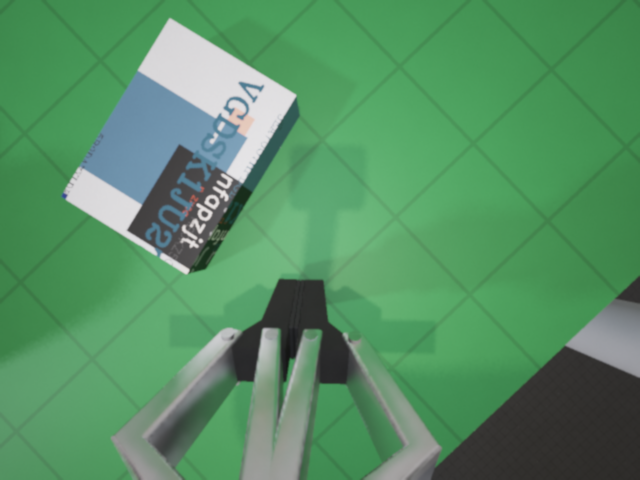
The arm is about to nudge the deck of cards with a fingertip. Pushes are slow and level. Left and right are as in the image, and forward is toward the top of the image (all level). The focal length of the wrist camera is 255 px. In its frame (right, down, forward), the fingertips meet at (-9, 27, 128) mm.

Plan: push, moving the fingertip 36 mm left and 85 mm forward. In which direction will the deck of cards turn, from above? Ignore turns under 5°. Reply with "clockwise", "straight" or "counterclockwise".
counterclockwise
